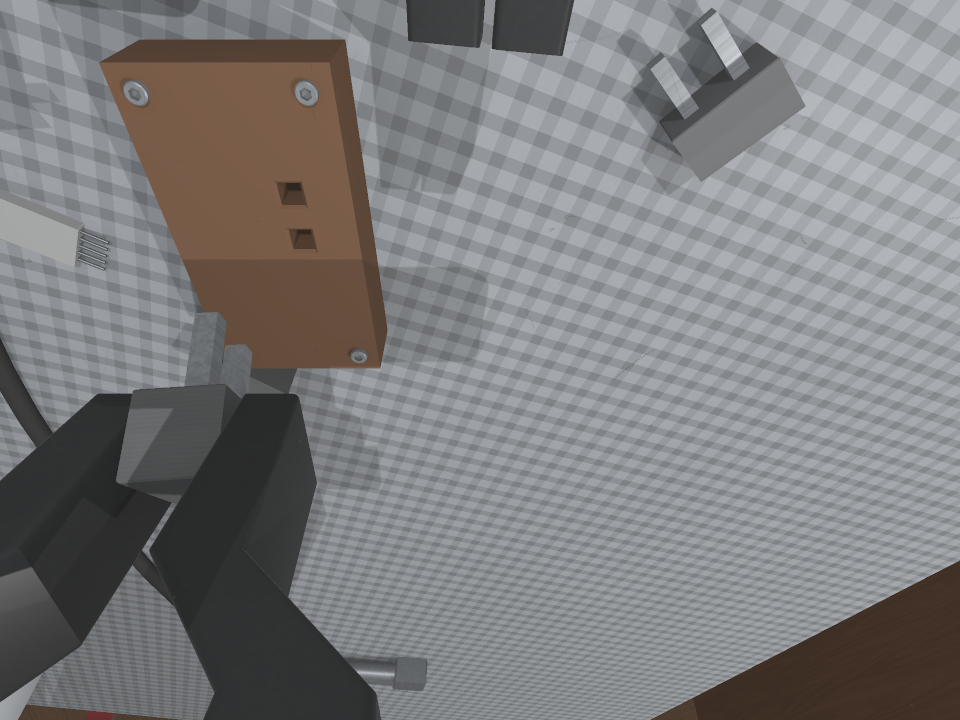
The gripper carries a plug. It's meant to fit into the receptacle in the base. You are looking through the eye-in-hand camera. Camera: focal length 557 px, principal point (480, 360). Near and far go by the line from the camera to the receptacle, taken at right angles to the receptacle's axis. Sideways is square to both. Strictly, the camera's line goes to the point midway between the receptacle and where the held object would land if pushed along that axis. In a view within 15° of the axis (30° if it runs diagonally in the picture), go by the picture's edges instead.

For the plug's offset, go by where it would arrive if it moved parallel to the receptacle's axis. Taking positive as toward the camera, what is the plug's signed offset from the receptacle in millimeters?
+2.6 mm
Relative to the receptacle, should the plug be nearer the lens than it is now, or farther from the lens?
Farther
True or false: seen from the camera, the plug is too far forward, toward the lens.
True
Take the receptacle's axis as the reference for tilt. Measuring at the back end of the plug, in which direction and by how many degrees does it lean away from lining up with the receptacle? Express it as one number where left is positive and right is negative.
-17°
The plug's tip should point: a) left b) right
b
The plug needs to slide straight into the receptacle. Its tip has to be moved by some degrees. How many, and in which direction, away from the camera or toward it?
17 degrees, away from the camera.
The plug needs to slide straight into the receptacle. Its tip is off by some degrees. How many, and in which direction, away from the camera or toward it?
17 degrees, toward the camera.
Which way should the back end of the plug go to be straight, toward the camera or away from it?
Toward the camera, by 17°.
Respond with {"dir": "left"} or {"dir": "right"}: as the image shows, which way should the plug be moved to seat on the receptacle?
{"dir": "right"}
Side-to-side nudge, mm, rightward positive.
1.9 mm
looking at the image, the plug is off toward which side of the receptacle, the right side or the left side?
the left side
